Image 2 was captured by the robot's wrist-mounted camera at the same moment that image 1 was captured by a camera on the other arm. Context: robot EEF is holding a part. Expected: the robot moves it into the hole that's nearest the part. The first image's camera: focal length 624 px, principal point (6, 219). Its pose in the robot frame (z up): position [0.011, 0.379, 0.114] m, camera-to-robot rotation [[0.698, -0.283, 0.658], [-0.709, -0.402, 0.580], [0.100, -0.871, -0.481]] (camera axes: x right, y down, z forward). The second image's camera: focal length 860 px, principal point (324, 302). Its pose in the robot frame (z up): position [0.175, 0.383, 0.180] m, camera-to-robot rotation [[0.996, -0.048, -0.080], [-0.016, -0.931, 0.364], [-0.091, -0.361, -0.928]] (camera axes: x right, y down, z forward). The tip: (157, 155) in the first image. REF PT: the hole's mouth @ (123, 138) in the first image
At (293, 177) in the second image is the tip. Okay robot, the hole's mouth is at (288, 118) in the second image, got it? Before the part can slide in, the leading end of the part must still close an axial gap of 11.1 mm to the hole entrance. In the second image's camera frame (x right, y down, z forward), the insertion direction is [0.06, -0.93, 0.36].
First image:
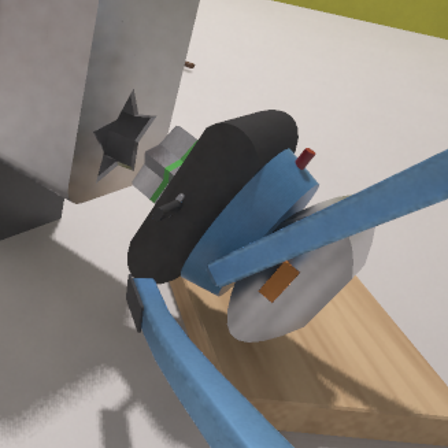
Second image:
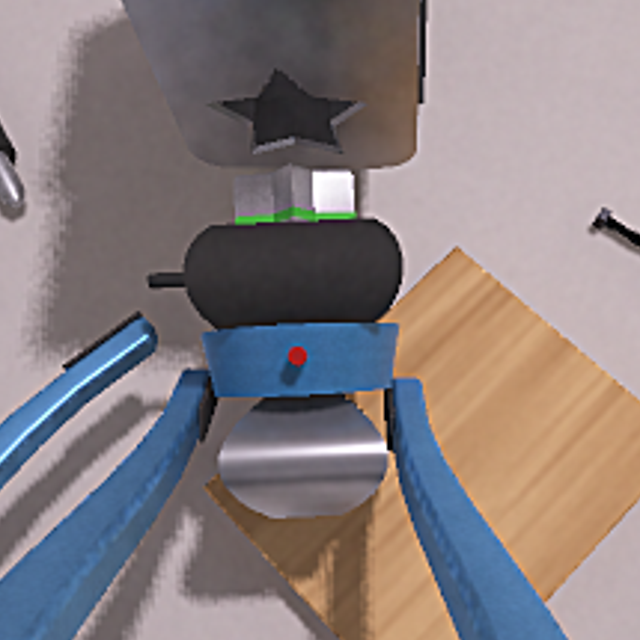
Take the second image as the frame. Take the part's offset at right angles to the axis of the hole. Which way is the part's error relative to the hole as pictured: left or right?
Right

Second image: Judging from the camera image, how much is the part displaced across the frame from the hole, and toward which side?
1.6 mm toward the right

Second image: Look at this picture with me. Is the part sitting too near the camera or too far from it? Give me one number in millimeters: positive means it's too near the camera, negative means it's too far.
-0.8 mm

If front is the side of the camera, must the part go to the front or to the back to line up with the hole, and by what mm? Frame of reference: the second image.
To the front, 0.8 mm.
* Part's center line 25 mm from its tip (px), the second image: (300, 321)

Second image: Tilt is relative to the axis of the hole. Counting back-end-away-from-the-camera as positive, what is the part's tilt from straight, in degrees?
16 degrees

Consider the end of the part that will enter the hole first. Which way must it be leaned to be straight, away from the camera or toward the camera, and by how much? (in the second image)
Away from the camera, 16°
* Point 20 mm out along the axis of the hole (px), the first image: (181, 164)
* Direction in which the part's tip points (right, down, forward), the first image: [-0.65, -0.64, 0.41]

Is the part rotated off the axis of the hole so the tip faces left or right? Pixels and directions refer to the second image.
Left

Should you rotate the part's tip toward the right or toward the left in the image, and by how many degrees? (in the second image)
Toward the right, 7°
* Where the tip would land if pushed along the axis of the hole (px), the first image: (125, 141)
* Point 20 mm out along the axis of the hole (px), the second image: (280, 220)

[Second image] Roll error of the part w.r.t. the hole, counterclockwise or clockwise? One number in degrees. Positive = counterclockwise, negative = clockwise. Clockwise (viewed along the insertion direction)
-5

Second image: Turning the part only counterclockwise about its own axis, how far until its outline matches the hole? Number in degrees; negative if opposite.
+5
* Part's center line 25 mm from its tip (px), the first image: (229, 213)
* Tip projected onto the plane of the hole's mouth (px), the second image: (298, 122)
